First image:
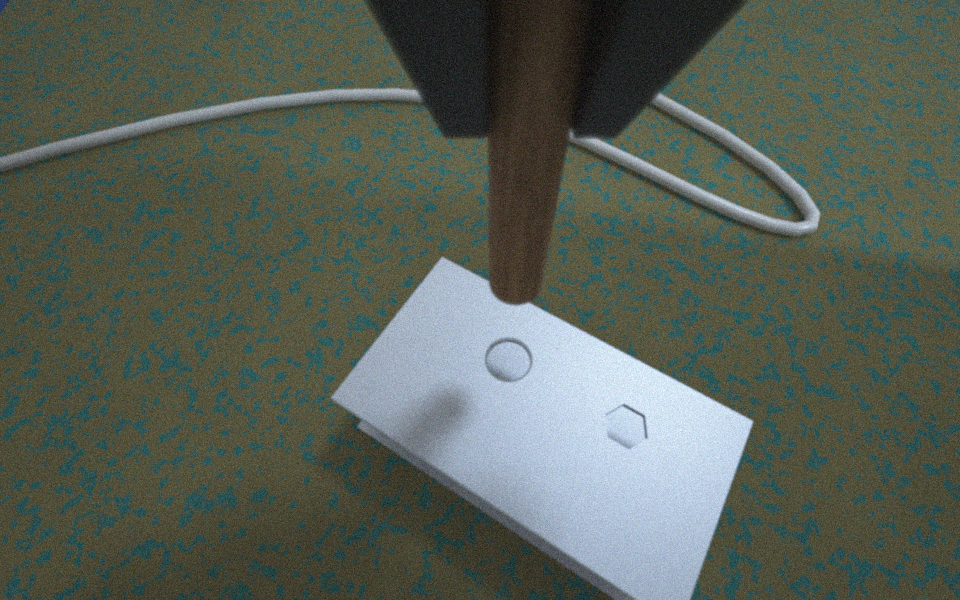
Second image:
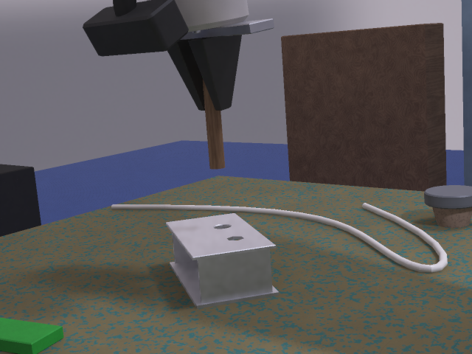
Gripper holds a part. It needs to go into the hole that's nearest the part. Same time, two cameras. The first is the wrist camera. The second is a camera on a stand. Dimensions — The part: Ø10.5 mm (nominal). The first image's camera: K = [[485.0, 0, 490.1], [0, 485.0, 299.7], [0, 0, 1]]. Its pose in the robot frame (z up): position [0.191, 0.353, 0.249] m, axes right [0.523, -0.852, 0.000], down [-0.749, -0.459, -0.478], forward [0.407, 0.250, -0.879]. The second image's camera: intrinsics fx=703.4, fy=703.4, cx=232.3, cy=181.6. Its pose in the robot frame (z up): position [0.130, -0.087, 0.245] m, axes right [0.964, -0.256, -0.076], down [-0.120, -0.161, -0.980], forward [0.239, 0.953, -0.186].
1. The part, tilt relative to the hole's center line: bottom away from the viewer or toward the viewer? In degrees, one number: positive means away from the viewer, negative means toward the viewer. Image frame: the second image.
0

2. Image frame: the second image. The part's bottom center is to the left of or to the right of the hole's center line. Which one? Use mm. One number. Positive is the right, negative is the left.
0.0

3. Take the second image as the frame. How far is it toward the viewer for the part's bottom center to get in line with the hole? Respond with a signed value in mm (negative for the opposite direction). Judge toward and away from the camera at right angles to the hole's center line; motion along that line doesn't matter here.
0.0
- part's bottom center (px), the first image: (515, 281)
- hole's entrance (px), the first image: (508, 359)
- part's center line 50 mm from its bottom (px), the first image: (536, 44)
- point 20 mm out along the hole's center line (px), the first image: (511, 327)
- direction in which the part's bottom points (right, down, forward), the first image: [0.00, 0.48, 0.88]
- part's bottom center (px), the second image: (217, 167)
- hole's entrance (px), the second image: (222, 226)
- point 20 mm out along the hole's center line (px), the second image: (220, 198)
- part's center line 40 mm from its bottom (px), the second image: (212, 109)
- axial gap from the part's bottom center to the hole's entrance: 41.3 mm
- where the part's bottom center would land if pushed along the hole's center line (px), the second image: (222, 226)
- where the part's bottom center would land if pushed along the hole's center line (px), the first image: (508, 359)
